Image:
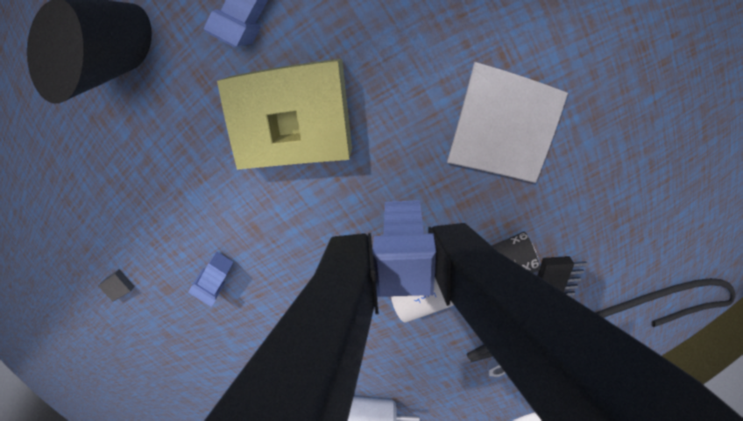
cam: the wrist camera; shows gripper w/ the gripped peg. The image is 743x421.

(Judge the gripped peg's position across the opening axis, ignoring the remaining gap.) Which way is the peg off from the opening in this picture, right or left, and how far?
Right, 44.2 mm

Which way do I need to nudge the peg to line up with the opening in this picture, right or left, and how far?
Left, 44.2 mm

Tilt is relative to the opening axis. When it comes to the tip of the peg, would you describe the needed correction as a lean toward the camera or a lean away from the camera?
Away

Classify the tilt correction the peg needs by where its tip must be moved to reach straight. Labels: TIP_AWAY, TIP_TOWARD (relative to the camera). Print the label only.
TIP_AWAY

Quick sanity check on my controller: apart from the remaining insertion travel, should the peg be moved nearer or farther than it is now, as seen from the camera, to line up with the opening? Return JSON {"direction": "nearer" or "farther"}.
{"direction": "nearer"}

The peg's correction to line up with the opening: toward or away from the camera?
Toward

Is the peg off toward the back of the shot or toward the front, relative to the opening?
Toward the back
